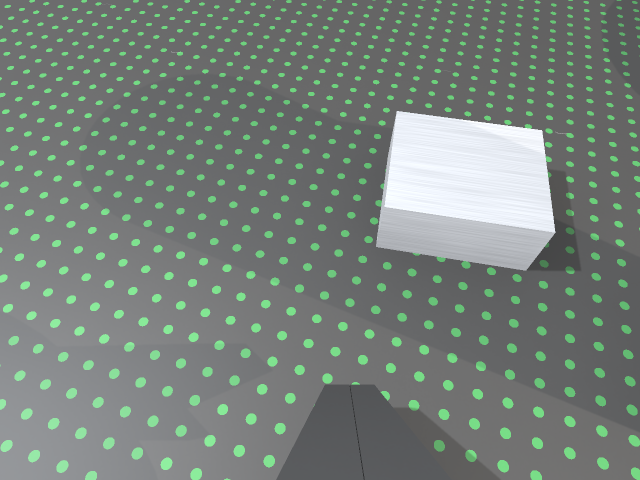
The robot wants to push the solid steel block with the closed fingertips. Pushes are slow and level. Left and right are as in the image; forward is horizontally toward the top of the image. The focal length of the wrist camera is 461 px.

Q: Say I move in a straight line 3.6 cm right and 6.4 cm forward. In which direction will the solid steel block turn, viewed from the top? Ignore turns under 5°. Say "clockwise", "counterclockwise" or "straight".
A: straight

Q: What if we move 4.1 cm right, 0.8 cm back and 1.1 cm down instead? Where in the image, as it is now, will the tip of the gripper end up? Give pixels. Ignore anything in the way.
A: (494, 433)
